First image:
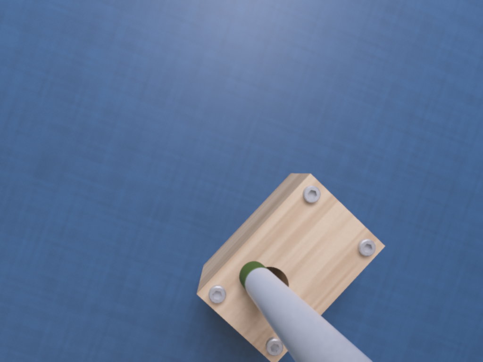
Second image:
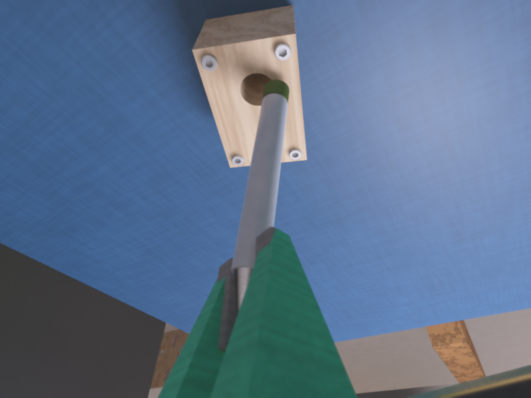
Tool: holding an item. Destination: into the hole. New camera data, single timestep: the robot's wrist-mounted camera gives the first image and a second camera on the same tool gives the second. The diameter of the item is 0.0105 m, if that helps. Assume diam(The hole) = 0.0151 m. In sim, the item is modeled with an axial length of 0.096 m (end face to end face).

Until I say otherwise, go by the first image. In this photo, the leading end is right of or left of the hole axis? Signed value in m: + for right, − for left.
-0.0046
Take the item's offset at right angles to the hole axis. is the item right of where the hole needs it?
no
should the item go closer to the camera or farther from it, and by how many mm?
farther from the camera, 7.2 mm
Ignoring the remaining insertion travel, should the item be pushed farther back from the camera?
Yes.
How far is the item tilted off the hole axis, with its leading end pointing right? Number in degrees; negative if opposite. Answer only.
-11
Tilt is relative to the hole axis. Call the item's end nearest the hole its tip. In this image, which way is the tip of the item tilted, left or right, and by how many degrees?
Left, 11 degrees
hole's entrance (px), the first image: [269, 286]
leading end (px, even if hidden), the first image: [252, 274]
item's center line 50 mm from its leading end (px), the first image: [320, 350]
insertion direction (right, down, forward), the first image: [-0.06, -0.02, 1.00]
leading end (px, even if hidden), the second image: [277, 88]
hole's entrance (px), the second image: [257, 90]
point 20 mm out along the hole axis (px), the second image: [255, 116]
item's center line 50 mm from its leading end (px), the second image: [262, 185]
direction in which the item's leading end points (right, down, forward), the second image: [0.11, -0.83, 0.55]
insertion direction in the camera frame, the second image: [0.03, -0.73, 0.68]
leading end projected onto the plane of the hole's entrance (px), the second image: [277, 86]
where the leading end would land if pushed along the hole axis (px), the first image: [251, 272]
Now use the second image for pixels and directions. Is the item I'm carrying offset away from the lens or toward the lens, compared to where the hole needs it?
It's offset toward the lens.
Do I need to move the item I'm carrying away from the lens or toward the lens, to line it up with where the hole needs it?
I need to move it away from the lens.
